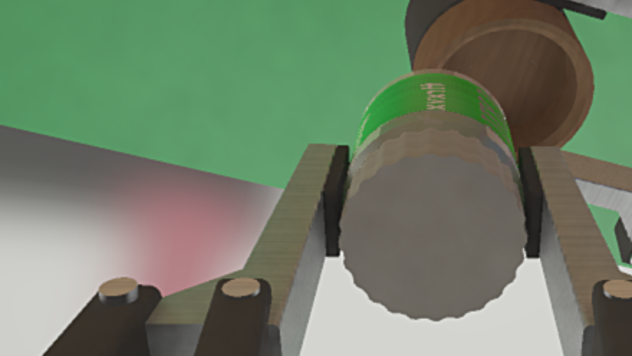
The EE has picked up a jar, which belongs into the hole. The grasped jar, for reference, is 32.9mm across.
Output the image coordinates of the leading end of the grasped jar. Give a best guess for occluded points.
x=434, y=139

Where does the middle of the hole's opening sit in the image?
x=507, y=100

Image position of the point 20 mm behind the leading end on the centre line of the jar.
x=433, y=173

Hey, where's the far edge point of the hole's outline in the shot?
x=519, y=156

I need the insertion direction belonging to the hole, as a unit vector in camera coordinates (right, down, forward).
[-0.14, -0.64, 0.76]

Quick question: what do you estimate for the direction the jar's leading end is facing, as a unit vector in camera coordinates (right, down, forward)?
[-0.03, -0.42, 0.91]

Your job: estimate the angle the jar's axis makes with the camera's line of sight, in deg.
20.1°

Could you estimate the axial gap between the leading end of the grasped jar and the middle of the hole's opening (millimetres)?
14 mm

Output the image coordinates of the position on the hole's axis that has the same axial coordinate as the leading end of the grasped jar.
x=518, y=134

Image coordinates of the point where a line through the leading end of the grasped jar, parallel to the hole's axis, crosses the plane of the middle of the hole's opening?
x=427, y=103

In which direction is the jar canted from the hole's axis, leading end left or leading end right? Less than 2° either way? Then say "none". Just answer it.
Right

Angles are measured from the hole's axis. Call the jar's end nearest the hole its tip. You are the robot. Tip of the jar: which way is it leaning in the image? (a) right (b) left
a

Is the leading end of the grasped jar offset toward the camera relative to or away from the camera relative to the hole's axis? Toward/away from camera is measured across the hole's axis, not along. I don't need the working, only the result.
Toward

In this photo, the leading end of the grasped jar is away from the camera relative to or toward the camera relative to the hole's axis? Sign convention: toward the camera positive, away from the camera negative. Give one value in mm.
5

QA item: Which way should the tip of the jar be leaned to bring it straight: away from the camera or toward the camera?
The tip should be leaned 16.3° toward the camera.

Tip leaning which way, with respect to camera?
Away from the camera.
